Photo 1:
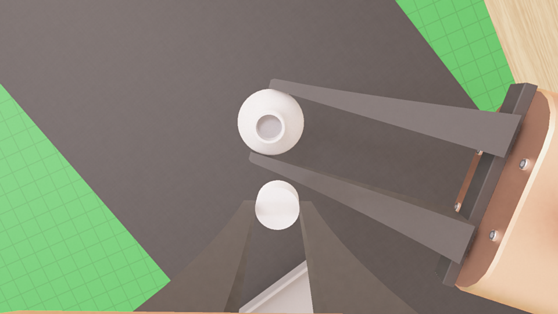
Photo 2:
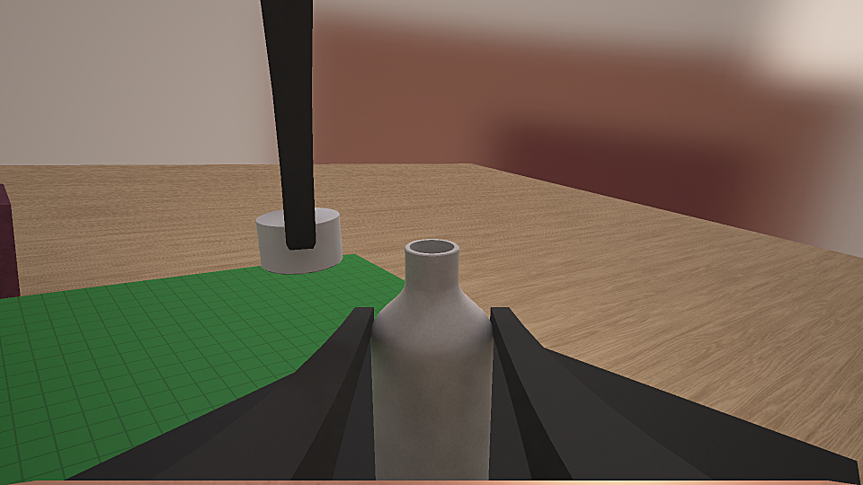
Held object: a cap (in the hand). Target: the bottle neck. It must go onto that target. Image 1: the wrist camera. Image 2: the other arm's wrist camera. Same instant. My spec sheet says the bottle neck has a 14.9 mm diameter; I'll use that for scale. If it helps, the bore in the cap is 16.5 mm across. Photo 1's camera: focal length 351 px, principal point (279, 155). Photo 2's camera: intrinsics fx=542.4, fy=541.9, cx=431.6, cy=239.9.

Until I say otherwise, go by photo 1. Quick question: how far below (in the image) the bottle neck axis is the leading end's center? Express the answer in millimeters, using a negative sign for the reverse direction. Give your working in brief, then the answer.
Leading end at (278, 200), bottle neck at (269, 127)
Gap along the axis ≈ 0.4 mm
Pushed straight on, it lands at (278, 200)
Its miss has a component of 72.2 px down in the image
Scale that way ≈ 2.09 px/mm
Offset = 72.2 / 2.09 = 34.5 mm
Answer: 34.5

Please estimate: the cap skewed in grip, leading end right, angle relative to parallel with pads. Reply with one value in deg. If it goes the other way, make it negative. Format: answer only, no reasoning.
2

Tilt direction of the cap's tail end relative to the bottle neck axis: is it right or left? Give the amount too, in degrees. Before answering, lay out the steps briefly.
Leading end at (278, 200)
10 mm back along its center line: (277, 207)
If it were straight, that would be at (277, 207)
The difference has a component of 0.5 px left
At about 2.23 px/mm, that's 0.5 / 2.23 = 0.2 mm
Its tail end leans asin(0.2 / 10) = 1° that way, so its leading end points right
Answer: left, 1°

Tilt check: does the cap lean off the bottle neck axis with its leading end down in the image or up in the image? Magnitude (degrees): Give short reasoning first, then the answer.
Leading end at (278, 200)
10 mm back along its center line: (277, 207)
If it were straight, that would be at (277, 207)
The difference has a component of 0.4 px down in the image
At about 2.13 px/mm, that's 0.4 / 2.13 = 0.2 mm
Its tail end leans asin(0.2 / 10) = 1° that way, so its leading end points up in the image
Answer: up, 1°
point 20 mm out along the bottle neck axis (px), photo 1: (267, 133)
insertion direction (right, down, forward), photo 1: [0.01, -0.19, 0.98]
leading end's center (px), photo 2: (302, 261)
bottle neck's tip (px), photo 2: (432, 246)
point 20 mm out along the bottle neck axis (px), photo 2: (432, 173)
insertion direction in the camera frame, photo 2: [0.00, 0.96, 0.29]
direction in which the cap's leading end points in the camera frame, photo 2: [0.02, 0.96, 0.28]
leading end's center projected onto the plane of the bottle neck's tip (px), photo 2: (302, 263)
